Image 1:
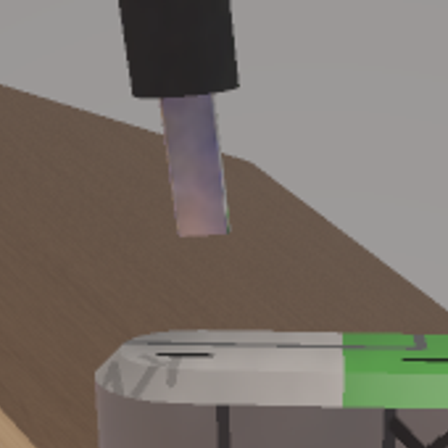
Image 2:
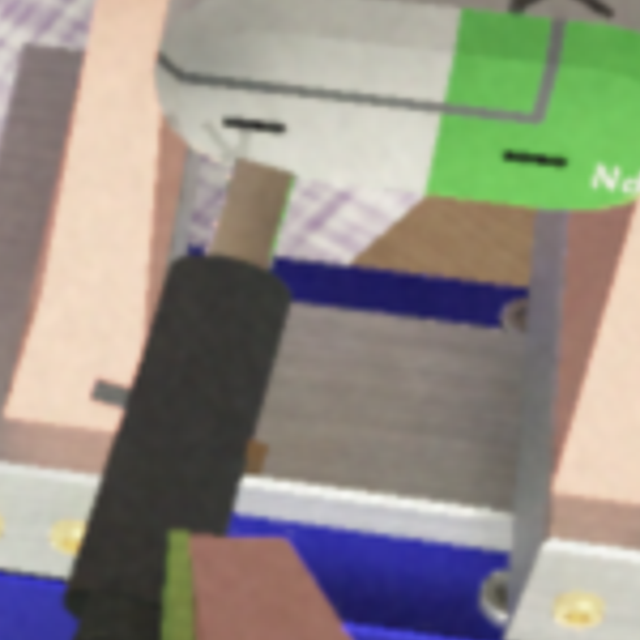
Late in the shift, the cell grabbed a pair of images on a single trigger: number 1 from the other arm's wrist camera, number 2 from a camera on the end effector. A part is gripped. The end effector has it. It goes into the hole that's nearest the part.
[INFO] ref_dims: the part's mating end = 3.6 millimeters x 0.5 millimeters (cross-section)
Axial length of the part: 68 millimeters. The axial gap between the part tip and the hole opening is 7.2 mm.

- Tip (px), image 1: (204, 234)
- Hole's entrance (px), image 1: (185, 355)
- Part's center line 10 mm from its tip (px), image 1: (183, 69)
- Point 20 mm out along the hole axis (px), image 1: (173, 17)
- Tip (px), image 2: (265, 167)
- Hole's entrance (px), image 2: (253, 125)
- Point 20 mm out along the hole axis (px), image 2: (211, 377)
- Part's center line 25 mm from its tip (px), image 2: (154, 534)
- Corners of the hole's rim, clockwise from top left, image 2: (222, 115), (287, 123), (285, 135), (220, 127)
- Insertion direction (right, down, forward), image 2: [0.17, -0.79, 0.59]
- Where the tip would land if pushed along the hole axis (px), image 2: (279, 82)
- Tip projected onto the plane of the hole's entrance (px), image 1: (207, 342)
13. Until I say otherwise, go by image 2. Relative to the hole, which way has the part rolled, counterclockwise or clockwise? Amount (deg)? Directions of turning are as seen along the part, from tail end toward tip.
Clockwise, 6°
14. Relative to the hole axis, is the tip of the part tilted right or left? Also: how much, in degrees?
Right, 6°
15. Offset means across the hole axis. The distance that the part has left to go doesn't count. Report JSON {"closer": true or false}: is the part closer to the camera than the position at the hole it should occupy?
{"closer": true}
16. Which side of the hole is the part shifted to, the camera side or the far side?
The camera side, 3 mm.
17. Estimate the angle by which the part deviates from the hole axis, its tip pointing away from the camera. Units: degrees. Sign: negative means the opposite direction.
-4
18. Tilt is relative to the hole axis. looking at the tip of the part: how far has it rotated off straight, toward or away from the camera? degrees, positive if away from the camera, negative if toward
-4°
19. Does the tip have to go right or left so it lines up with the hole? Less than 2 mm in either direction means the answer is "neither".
neither
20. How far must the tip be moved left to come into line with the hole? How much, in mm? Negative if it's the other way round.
1
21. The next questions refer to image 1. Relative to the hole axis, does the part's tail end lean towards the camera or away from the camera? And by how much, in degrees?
Towards, 3°
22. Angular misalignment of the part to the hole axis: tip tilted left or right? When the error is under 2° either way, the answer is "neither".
Right
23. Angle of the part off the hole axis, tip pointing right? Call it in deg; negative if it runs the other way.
6
